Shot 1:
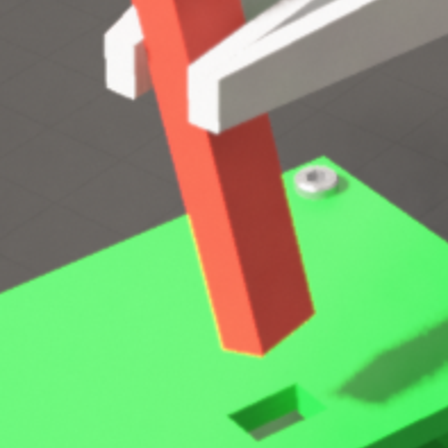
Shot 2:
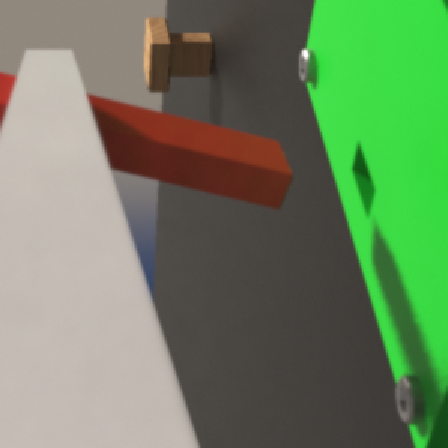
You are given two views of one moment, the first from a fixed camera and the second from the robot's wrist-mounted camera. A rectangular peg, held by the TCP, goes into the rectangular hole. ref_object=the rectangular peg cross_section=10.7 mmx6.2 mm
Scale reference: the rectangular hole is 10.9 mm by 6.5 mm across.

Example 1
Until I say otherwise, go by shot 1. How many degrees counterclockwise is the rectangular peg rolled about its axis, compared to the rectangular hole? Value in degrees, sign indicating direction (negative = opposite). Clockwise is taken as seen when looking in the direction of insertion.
15.5
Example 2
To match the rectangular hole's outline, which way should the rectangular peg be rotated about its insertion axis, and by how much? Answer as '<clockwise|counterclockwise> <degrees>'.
clockwise 15.5
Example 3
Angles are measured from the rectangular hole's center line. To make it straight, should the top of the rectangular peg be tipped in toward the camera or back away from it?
It should be tipped 9.6 degrees in toward the camera.
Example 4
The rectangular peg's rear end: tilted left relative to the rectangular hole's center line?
yes
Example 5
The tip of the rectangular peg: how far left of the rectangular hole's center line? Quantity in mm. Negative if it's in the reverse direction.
0.7
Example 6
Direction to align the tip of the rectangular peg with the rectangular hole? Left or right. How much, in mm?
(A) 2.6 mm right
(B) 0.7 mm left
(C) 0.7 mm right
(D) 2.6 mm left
C
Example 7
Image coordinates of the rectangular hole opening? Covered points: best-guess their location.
(277, 412)
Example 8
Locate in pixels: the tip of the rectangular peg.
(270, 334)
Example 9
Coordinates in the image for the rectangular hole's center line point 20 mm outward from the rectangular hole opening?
(276, 281)
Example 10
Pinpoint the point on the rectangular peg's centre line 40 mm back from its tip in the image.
(195, 34)
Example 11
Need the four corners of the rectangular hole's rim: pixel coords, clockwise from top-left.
(225, 415), (296, 382), (328, 408), (257, 442)
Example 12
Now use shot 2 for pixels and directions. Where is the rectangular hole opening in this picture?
(363, 179)
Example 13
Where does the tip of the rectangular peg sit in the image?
(280, 175)
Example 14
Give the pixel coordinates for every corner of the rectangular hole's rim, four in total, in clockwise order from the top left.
(358, 139), (375, 190), (368, 220), (351, 169)
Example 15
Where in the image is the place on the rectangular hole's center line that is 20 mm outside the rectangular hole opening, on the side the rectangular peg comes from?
(233, 179)
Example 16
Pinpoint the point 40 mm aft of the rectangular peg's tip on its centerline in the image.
(30, 113)
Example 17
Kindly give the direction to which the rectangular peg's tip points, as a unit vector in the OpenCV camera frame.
[0.96, 0.25, 0.11]
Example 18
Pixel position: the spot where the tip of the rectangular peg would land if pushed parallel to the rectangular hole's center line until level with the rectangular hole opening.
(361, 175)
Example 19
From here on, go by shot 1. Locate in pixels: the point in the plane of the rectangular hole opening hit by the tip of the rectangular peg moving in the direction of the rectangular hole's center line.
(271, 415)
